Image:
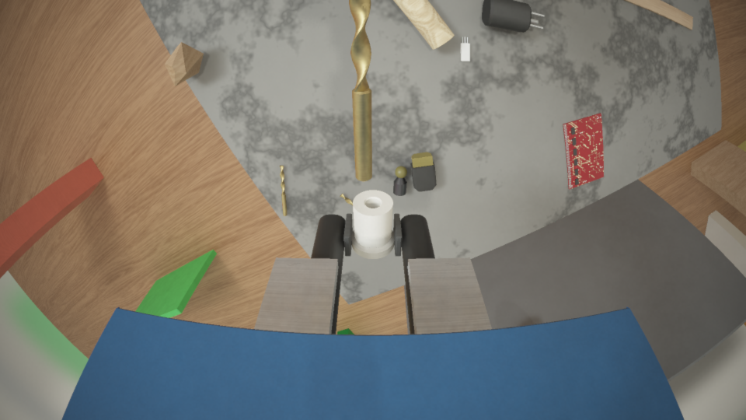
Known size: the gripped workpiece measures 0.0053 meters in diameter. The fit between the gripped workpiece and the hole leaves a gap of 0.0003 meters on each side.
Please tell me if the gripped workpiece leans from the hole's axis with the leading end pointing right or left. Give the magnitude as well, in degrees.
0 degrees

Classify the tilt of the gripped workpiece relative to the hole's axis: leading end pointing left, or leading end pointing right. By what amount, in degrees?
0 degrees

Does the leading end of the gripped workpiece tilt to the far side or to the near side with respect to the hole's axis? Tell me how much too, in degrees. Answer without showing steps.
Far side, 1 degree

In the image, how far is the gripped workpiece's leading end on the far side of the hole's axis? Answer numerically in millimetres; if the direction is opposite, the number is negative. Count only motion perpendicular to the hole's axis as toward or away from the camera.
-10.8

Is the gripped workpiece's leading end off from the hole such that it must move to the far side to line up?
Yes

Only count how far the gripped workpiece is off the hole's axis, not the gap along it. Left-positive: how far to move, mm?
-3.0 mm

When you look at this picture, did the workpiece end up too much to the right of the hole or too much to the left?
left

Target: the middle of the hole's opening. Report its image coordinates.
[373, 202]

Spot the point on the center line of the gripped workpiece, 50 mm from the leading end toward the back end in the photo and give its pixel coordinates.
[360, 13]

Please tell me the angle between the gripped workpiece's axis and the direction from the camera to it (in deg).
53 degrees

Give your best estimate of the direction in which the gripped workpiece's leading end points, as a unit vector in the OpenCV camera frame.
[0.00, 0.74, 0.67]

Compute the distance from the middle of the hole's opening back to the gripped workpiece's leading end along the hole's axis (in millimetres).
19.4 mm

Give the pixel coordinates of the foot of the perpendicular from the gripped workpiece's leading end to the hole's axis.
[373, 159]

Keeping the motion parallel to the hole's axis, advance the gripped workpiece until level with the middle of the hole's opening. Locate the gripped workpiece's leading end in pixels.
[364, 222]
